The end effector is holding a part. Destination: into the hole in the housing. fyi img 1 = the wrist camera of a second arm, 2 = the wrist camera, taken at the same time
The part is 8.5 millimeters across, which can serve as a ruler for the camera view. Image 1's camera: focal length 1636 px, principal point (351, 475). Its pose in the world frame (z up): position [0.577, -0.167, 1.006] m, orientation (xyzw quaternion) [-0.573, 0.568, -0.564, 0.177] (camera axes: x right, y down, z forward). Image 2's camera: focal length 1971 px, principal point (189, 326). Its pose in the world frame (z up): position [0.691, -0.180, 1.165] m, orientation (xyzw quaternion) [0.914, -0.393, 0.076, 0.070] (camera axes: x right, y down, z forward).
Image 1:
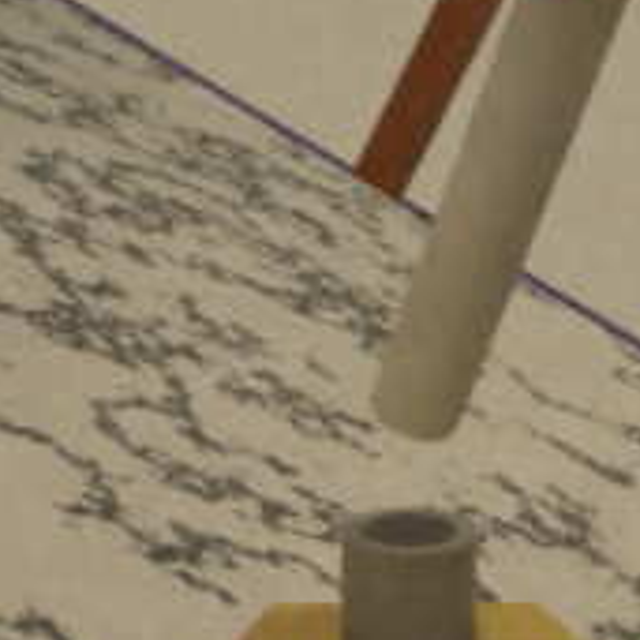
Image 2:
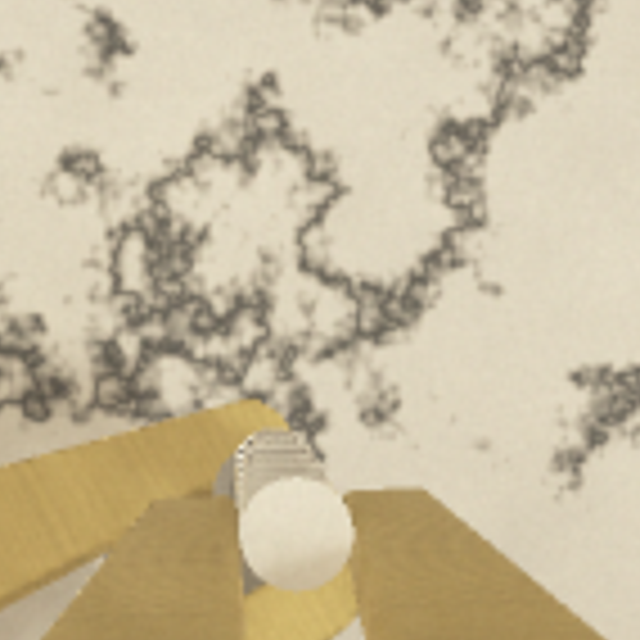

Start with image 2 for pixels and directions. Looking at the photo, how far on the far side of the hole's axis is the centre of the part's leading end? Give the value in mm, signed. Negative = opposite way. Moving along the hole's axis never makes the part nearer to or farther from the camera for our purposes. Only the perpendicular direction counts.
0.0
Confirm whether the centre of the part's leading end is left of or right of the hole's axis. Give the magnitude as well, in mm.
0.0 mm
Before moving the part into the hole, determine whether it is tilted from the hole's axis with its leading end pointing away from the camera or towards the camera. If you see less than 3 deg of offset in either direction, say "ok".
away
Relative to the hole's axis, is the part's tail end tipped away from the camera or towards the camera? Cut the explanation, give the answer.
towards
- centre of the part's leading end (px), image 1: (410, 419)
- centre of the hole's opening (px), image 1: (409, 529)
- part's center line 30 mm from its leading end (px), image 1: (529, 109)
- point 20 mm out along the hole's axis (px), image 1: (411, 317)
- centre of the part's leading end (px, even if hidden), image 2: (274, 468)
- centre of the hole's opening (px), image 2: (271, 496)
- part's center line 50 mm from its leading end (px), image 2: (293, 525)
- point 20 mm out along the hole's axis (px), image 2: (277, 442)
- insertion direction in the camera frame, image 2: [0.01, 0.34, 0.94]
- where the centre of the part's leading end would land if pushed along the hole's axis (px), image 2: (271, 495)
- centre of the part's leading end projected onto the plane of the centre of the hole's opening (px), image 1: (409, 529)
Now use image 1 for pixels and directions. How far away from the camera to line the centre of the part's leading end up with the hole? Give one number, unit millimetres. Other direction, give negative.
0.0
